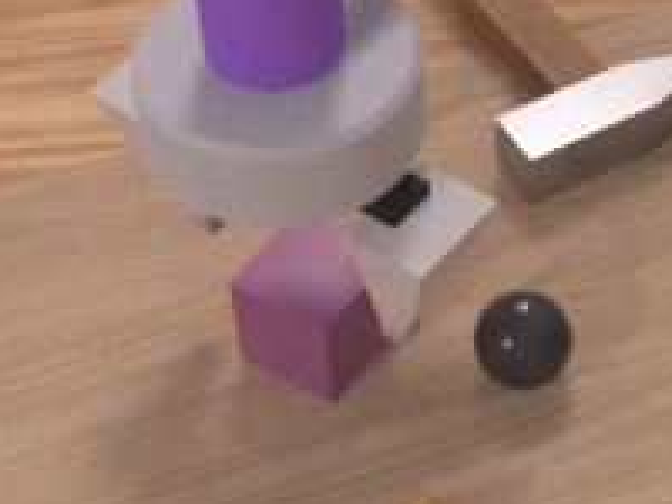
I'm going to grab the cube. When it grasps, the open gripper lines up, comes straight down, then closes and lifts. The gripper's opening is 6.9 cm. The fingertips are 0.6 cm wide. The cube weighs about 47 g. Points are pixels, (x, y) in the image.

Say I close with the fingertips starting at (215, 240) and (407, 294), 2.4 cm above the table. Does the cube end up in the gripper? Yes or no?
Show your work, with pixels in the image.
Way in: clear.
The fingers overlap it by 1.3 cm from their tips.
Width at the pads: 3.7 cm
Once gripped, the pads press on it head-on.
Weight: about 47 g
Center of mass: (315, 307), 1.2 cm horizontally from the middle of where it's gripped
The pads can hold that.
Answer: Yes
